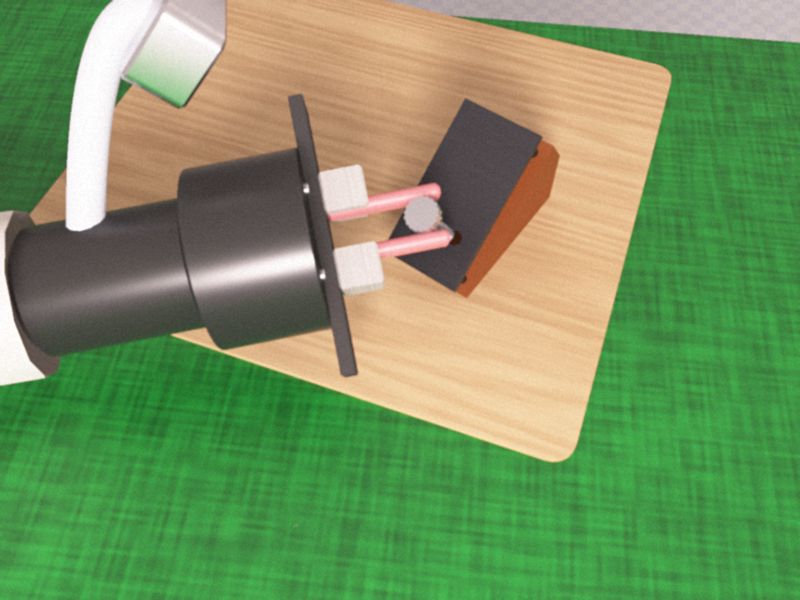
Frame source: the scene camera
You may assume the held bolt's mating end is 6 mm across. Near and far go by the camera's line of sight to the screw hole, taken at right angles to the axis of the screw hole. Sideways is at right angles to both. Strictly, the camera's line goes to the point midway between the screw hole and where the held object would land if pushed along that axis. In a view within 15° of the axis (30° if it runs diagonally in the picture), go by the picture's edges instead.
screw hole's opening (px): (454, 237)
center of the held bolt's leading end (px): (447, 234)
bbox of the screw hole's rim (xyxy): [447, 230, 461, 245]
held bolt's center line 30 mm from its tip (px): (425, 216)
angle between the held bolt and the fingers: 70.5 deg
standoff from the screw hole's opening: 11.5 mm
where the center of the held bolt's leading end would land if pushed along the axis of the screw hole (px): (454, 238)
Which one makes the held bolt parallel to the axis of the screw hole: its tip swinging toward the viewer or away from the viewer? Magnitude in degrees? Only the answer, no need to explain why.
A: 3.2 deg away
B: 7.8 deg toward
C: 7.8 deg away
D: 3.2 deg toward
A
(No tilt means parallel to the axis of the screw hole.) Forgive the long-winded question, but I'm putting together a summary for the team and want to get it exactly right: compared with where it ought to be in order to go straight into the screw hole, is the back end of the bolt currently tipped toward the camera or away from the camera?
Away
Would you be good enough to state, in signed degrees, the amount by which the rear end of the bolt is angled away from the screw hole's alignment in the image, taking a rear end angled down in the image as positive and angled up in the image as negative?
-5.7°
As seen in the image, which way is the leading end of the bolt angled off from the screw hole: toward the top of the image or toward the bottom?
bottom
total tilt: 6.5 deg
